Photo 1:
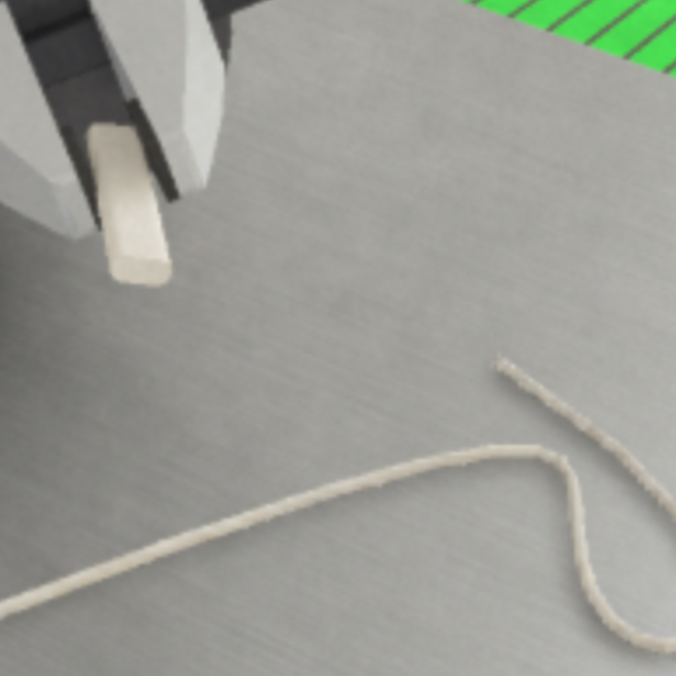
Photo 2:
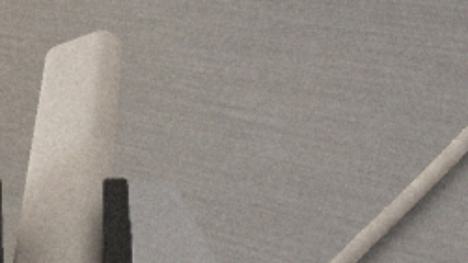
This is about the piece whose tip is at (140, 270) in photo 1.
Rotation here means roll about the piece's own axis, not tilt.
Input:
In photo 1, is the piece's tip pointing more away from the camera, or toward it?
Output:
toward

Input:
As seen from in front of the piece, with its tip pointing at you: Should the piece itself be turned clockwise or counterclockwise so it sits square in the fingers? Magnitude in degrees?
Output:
counterclockwise, 29 degrees
